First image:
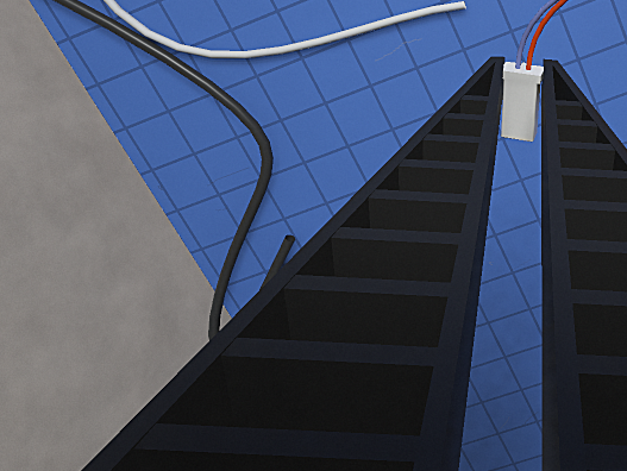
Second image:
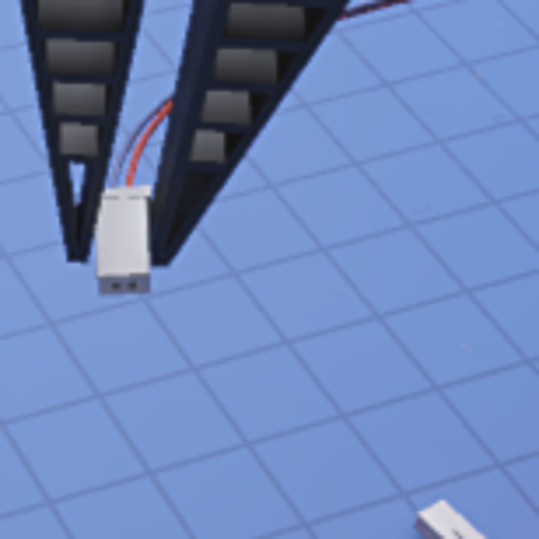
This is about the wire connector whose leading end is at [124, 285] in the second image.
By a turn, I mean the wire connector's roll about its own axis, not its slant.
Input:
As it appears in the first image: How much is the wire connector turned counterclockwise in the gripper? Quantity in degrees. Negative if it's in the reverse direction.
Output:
-11.7
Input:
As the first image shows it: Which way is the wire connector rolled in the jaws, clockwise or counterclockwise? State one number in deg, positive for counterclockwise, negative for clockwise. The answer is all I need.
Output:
-11.7
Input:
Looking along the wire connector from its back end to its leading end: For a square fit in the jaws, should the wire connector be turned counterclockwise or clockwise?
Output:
counterclockwise
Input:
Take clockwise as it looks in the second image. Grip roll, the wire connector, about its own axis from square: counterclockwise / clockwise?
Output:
counterclockwise
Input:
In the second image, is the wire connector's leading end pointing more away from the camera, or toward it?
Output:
toward
